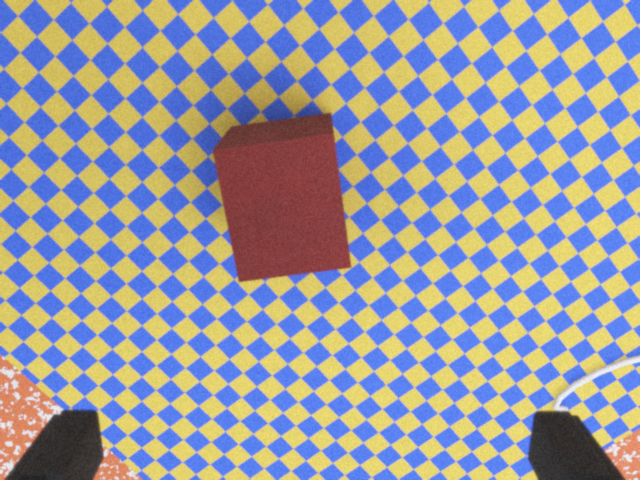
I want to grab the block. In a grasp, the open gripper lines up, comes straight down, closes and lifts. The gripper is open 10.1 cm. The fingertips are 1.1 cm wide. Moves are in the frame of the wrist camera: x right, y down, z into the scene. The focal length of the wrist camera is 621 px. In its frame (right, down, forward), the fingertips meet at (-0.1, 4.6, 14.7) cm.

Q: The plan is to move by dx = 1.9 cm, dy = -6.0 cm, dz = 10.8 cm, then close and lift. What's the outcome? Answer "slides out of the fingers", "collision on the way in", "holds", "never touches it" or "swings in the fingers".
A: collision on the way in

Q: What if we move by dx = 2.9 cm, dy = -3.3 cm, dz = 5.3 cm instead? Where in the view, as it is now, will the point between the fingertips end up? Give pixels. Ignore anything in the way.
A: (408, 279)

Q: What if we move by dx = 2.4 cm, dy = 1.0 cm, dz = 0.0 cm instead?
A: (419, 478)

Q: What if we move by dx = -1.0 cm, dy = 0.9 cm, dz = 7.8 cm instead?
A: (290, 391)

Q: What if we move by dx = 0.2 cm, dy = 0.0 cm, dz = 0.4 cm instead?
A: (326, 429)

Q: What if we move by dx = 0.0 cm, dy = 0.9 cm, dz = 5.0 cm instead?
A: (317, 414)

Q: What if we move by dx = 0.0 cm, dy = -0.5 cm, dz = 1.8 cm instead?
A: (316, 396)
